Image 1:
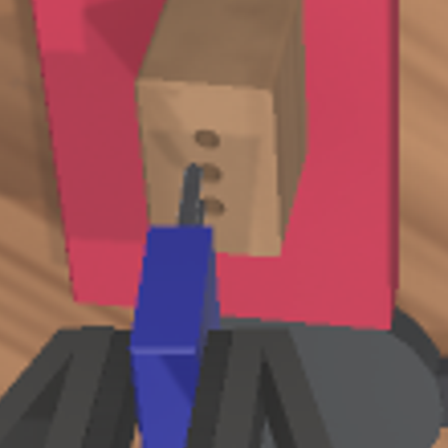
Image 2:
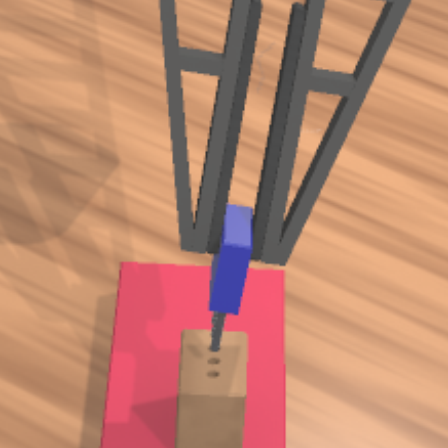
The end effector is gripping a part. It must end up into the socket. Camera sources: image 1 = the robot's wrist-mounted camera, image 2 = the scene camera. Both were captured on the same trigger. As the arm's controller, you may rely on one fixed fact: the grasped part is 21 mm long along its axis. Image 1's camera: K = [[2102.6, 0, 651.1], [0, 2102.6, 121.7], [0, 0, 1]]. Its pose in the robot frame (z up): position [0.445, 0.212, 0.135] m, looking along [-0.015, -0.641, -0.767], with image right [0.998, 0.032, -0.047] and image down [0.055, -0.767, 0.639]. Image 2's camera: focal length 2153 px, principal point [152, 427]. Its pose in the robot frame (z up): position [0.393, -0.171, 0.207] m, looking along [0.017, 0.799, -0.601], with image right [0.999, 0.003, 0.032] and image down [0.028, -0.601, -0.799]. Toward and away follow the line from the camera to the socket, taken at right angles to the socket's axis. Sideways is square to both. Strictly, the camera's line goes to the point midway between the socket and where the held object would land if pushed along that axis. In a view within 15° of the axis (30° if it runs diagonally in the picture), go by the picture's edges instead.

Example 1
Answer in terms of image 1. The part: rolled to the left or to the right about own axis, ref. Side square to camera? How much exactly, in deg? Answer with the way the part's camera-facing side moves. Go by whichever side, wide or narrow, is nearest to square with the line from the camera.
9° left
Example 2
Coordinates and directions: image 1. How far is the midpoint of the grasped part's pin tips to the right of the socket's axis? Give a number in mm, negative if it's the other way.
0
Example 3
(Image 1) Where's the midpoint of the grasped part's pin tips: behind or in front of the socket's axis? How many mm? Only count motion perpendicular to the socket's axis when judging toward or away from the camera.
1 mm in front
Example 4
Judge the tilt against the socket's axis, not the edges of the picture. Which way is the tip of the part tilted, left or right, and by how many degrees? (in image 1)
Left, 7 degrees
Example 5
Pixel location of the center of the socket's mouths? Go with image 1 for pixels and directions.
[208, 174]
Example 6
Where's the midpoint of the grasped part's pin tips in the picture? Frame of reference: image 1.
[196, 204]
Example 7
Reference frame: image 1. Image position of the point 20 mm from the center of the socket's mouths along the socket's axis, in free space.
[149, 361]
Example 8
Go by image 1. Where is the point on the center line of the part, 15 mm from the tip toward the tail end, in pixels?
[177, 348]
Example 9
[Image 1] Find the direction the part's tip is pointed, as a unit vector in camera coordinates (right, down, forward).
[-0.07, -0.65, 0.76]
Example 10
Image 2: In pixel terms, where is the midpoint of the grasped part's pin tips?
[214, 336]
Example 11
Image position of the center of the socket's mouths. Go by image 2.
[213, 360]
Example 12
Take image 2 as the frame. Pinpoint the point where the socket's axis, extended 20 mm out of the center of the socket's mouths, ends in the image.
[219, 251]
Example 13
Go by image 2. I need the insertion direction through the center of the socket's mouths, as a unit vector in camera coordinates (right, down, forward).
[-0.03, 0.80, 0.60]
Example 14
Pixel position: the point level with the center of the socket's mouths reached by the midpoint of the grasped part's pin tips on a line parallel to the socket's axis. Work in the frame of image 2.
[213, 358]
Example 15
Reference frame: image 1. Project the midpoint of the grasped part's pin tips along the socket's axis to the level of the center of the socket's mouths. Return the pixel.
[208, 168]
